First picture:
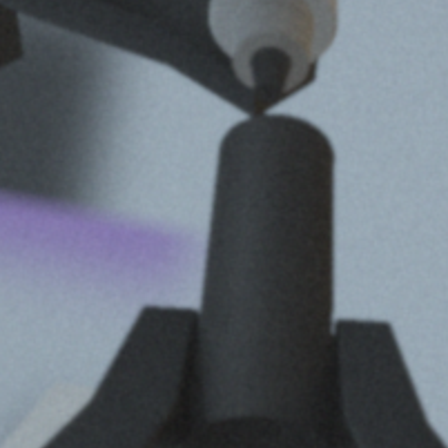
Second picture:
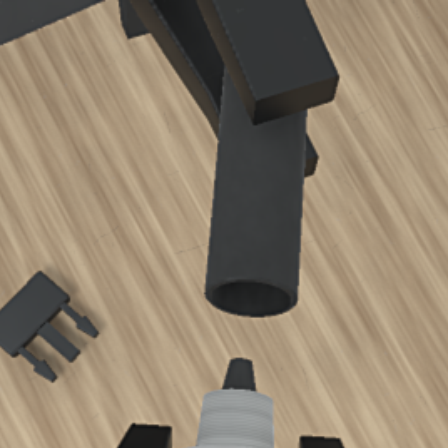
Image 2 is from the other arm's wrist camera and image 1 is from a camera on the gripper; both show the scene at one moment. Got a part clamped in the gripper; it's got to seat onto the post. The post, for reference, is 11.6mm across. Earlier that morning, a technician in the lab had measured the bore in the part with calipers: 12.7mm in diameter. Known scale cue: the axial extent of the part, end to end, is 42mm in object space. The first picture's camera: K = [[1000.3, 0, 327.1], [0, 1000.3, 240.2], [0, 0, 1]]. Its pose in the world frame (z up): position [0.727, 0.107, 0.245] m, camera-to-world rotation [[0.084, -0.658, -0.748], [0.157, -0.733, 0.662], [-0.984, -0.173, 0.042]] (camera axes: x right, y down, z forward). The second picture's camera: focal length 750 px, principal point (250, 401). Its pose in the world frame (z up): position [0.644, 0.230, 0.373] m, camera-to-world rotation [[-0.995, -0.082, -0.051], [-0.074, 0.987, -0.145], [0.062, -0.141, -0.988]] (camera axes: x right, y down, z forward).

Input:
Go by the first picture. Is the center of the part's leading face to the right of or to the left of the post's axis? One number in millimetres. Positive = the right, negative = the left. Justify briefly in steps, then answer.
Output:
Leading end at (276, 155), post at (268, 92)
Gap along the axis ≈ 11.1 mm
Pushed straight on, it lands at (280, 98)
Its miss has a component of 11.6 px to the right
Scale that way ≈ 7.53 px/mm
Offset = 11.6 / 7.53 = 1.5 mm
So: 1.5

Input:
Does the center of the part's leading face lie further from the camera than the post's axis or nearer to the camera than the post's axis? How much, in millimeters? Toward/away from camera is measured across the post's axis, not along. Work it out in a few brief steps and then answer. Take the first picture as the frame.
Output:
The first picture: leading end at (276, 155), post at (268, 92)
The second picture: leading end at (251, 299), post at (241, 361)
Let g be the gap along the axis, d the offset away from the first picture's camera, and s the offset to the right in the first picture
s ≈ 1.5 mm
In the first picture it looks 7.8 mm out along the axis: 0.65 g + 0.76 d - 0.01 s = 7.8
In the second picture it looks 9.9 mm out along the axis: 0.94 g - 0.01 d - 0.34 s = 9.9
Solving: g = 11.1 mm, d = 0.8 mm
So: 0.8 mm further

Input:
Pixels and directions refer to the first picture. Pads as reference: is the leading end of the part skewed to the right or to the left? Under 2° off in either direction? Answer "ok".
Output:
ok

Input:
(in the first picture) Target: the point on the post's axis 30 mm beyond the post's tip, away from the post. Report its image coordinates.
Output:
(256, 265)

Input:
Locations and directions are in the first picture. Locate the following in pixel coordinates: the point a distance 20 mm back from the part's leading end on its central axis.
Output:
(269, 278)

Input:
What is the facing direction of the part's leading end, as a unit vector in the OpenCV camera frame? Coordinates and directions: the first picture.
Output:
[0.01, -0.75, 0.66]

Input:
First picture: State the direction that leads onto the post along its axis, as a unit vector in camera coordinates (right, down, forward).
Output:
[0.01, -0.75, 0.66]

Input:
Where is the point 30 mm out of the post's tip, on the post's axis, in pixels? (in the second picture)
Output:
(253, 188)

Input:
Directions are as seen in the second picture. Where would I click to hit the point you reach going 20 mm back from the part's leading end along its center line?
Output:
(258, 187)

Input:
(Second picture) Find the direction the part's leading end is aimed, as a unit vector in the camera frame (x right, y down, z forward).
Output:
[-0.06, 0.96, -0.29]

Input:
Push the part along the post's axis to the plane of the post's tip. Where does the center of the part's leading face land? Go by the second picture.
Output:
(246, 365)

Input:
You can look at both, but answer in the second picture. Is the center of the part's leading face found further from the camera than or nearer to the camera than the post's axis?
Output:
further

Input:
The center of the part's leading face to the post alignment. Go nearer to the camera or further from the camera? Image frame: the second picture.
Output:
nearer

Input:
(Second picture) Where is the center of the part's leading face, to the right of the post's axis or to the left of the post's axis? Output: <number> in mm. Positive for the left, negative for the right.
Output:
-0.9

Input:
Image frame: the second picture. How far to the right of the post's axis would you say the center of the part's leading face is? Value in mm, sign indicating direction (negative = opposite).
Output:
0.9
